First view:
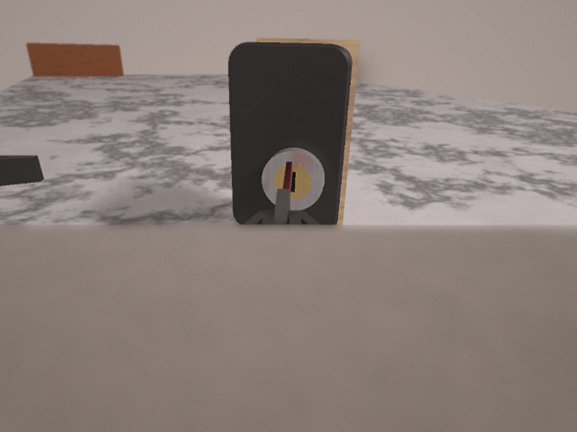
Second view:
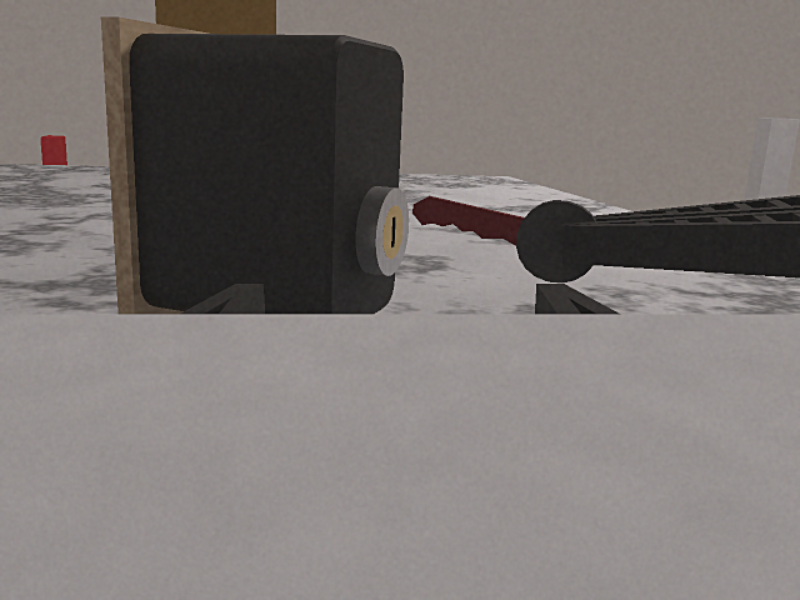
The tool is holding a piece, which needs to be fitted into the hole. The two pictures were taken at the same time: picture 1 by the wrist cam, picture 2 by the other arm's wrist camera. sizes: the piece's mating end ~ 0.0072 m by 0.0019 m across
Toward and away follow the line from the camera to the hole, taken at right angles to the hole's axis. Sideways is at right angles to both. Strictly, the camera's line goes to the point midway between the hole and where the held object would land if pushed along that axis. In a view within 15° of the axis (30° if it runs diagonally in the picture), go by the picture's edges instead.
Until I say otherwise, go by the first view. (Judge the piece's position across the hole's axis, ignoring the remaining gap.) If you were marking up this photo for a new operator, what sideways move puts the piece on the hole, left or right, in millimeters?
Right, 3 mm

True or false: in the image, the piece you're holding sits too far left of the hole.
True

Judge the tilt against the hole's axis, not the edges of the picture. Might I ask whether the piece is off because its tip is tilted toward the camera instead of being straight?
Yes

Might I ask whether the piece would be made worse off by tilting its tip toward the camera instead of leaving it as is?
Yes

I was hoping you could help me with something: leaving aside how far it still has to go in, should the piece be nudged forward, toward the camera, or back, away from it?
back

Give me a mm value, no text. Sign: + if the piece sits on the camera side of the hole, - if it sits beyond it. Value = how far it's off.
6

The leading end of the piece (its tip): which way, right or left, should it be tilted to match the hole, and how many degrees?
Right, 9°
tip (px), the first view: (289, 168)
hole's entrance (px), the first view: (292, 182)
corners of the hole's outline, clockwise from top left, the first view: (289, 171), (295, 171), (294, 192), (288, 191)
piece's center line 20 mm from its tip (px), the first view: (286, 197)
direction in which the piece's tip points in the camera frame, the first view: [0.07, -0.53, 0.84]
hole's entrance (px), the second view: (393, 232)
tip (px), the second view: (413, 208)
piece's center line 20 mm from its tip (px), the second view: (495, 227)
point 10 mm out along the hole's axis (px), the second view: (432, 236)
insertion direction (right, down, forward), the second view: [-0.93, -0.13, 0.34]
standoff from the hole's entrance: 5 mm
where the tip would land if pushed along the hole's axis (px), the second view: (394, 206)
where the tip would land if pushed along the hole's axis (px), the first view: (291, 163)

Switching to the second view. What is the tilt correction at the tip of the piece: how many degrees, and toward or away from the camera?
8° away from the camera

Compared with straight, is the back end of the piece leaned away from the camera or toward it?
Away from the camera
